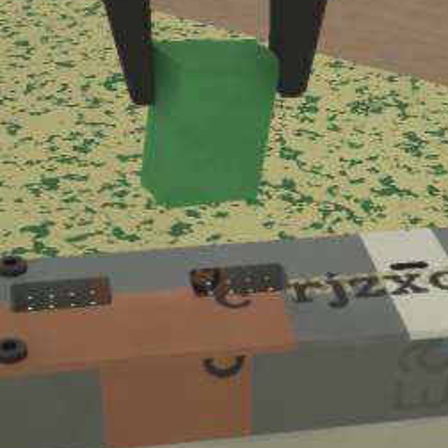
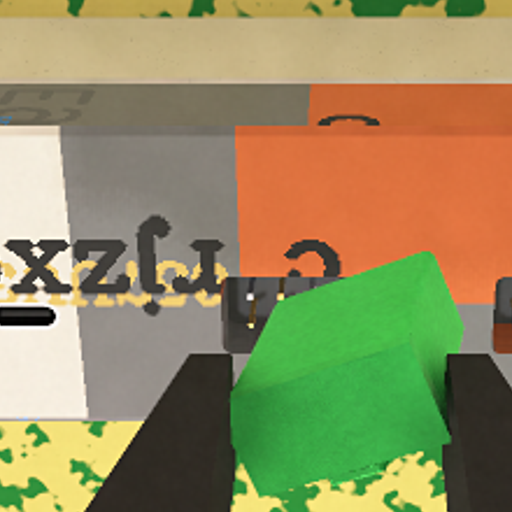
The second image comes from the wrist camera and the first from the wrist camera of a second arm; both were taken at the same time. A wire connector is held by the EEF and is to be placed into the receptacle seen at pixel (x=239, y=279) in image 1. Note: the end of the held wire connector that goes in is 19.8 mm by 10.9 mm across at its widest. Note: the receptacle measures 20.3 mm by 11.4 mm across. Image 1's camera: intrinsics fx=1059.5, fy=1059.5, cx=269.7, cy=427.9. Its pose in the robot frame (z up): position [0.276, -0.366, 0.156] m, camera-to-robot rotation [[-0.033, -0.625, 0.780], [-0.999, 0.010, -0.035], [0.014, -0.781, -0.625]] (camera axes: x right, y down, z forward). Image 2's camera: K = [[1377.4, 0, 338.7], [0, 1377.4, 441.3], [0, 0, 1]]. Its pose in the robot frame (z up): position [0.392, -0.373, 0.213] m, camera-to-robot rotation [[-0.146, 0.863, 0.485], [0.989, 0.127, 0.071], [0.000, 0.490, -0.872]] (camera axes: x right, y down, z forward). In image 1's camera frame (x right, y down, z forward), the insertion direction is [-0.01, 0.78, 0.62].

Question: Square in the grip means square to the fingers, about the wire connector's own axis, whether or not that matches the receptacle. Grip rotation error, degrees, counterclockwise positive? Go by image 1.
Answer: +23°
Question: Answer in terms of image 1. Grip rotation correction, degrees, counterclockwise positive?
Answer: -23°
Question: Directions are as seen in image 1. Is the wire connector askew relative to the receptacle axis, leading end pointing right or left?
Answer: Left
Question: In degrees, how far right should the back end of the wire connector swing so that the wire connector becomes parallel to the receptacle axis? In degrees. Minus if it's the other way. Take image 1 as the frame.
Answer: -9
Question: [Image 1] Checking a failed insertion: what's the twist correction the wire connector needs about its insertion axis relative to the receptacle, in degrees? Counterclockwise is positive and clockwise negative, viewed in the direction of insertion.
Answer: -23°
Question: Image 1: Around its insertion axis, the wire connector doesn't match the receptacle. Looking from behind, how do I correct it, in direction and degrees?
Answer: Clockwise by 23°
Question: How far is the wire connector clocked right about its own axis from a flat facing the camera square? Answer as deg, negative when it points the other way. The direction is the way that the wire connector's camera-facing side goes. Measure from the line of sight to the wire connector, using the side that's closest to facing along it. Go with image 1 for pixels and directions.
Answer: 34
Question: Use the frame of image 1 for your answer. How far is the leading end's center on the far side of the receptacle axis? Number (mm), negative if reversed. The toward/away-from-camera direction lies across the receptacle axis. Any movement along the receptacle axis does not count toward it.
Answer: -12.9
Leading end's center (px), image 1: (198, 191)
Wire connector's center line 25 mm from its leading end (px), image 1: (219, 56)
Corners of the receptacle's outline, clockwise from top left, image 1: (187, 269), (281, 262), (292, 289), (194, 298)
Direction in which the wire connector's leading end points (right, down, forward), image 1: [-0.18, 0.79, 0.59]
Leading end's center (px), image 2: (369, 316)
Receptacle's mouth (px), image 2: (296, 315)
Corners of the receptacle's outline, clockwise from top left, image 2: (219, 276), (371, 276), (370, 354), (223, 354)
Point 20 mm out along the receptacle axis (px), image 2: (291, 382)
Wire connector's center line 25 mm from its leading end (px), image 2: (332, 420)
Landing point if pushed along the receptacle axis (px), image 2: (365, 234)
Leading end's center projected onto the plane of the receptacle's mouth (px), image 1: (202, 313)
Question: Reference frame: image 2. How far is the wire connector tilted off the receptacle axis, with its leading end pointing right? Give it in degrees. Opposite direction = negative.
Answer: 10
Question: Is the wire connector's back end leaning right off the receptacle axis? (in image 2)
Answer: No
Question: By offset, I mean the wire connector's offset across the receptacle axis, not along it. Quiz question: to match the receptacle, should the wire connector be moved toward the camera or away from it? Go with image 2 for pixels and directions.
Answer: Away from it
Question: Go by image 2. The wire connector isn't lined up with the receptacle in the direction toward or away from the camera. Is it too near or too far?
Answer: Too near
